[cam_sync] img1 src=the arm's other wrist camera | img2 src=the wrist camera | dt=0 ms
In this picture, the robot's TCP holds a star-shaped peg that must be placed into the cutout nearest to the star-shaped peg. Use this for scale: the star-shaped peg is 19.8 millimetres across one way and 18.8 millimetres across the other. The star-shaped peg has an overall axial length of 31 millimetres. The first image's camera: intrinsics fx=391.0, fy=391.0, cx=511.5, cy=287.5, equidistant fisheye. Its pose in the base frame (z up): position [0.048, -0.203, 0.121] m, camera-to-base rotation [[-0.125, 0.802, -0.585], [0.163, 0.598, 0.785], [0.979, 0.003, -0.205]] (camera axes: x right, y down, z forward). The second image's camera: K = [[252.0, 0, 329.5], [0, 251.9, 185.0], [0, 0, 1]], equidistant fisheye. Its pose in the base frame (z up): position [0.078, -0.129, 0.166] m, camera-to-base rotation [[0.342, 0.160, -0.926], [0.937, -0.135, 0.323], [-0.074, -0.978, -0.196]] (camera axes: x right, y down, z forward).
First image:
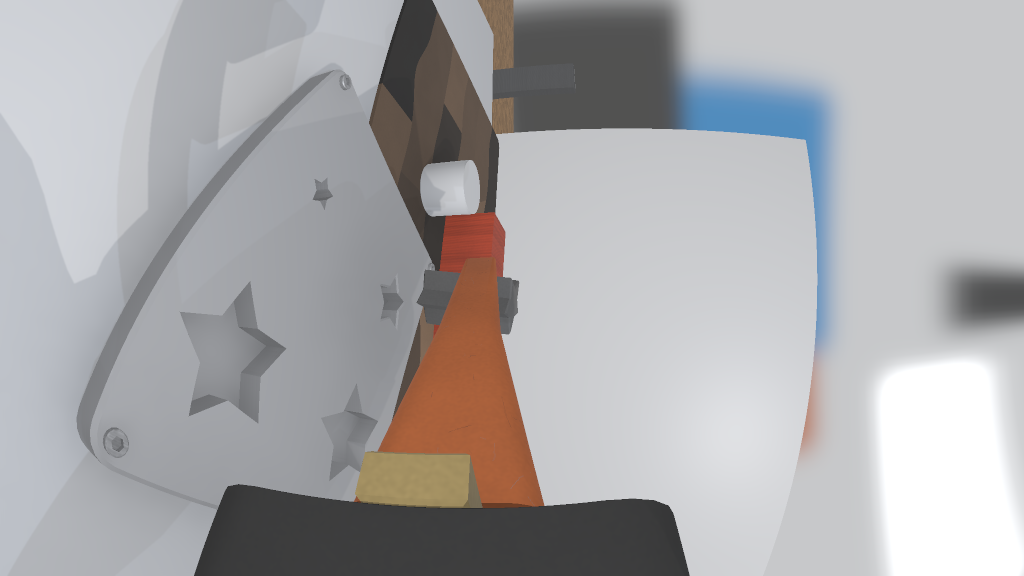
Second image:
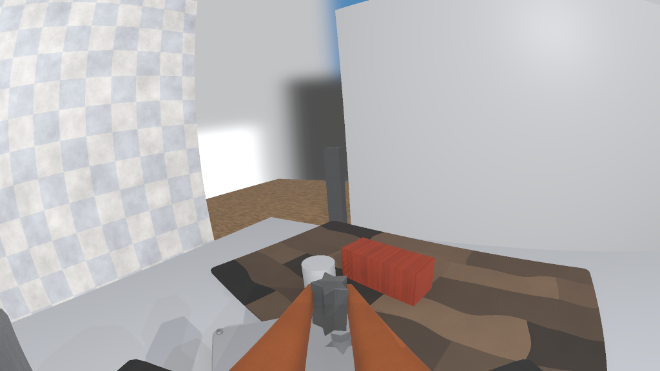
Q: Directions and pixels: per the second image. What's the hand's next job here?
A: Tilt the star-shaped peg's tail end 4 deg left and 4 deg to the far side, pivoting on its tip. Twist it 20 deg counterclockwise, as seen from its tail end. Move the star-shaped peg 5 mm right and 2 mm to the far side. Then push it straight in.

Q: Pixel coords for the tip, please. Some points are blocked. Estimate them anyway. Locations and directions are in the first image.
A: [428, 294]

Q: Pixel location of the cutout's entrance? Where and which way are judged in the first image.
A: [392, 302]

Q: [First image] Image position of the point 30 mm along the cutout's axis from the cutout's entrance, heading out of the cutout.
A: [465, 303]

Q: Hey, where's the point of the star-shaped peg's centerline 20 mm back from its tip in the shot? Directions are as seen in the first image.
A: [481, 300]

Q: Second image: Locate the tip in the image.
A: [330, 324]

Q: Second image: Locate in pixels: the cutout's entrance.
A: [341, 340]

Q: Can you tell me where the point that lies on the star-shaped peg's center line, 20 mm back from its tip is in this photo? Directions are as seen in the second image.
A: [330, 298]

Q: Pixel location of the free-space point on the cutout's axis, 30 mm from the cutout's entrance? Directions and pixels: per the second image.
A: [338, 305]

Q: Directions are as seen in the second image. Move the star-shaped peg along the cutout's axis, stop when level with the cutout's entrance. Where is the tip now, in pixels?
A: [332, 344]

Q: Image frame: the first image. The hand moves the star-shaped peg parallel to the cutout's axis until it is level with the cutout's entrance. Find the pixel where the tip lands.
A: [386, 294]

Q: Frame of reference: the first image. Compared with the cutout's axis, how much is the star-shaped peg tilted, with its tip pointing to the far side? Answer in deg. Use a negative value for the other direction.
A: 1
